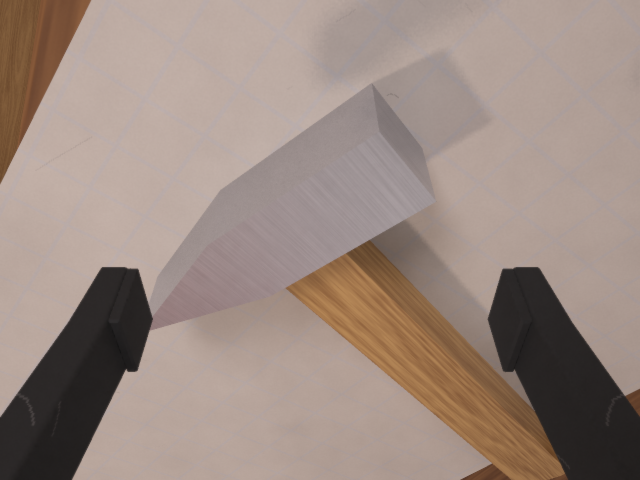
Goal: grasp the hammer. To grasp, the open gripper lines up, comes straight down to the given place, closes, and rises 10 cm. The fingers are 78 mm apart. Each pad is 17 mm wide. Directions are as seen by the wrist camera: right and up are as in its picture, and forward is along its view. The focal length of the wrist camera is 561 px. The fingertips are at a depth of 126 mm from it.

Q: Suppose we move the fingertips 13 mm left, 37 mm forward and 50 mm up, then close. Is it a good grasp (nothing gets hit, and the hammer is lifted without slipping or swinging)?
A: No.

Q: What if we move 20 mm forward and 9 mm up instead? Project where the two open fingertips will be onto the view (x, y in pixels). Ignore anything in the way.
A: [170, 251] and [470, 251]

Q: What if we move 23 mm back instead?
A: [107, 305] and [533, 306]

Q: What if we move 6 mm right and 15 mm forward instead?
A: [186, 288] and [498, 288]
